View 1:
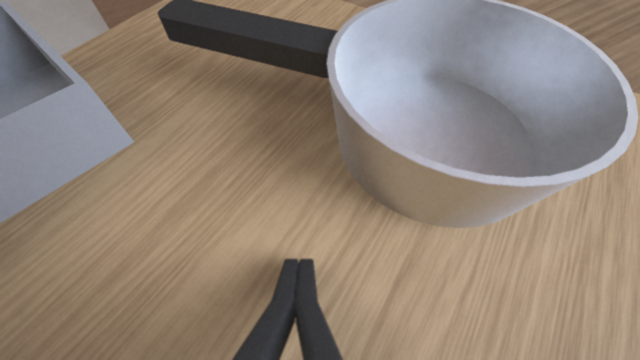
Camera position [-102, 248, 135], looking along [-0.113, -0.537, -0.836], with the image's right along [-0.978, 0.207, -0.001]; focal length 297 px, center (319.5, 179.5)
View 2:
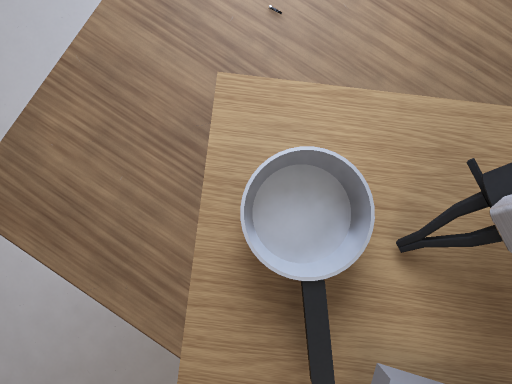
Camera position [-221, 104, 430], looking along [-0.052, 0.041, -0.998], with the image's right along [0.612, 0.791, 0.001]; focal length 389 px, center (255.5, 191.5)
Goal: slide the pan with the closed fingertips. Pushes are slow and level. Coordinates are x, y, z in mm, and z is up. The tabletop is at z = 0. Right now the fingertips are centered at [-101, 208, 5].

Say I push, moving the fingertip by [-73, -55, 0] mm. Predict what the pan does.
It slides along with almost no turn.
